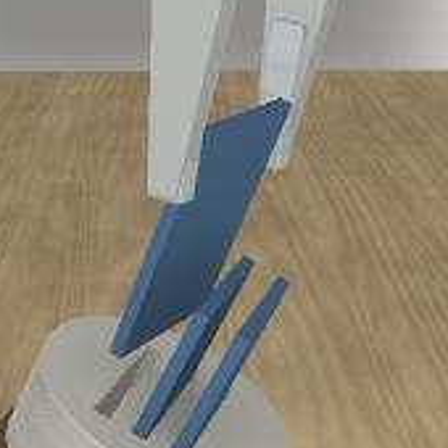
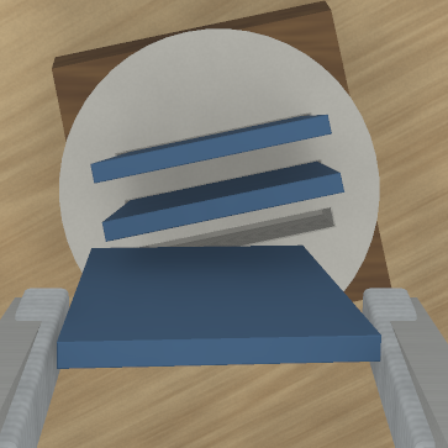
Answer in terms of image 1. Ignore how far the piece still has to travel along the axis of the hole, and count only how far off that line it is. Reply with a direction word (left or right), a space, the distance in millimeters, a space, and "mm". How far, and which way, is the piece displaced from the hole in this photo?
right 0.7 mm
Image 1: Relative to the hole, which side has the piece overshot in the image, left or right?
Right
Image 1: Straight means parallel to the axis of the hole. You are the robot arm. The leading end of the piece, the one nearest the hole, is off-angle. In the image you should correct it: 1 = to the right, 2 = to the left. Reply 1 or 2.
2
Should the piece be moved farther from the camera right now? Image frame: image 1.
No
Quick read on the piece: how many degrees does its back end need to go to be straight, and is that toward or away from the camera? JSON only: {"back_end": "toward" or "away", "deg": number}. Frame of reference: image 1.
{"back_end": "away", "deg": 4.0}
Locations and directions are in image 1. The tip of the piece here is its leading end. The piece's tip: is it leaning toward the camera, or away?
away
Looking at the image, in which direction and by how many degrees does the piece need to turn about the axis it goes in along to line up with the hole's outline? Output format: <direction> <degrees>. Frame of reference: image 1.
counterclockwise 11.8
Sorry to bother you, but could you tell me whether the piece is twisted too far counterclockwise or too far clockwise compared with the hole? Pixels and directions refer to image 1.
Clockwise
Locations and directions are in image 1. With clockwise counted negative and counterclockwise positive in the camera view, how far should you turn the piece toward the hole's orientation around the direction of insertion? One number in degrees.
+11.8°
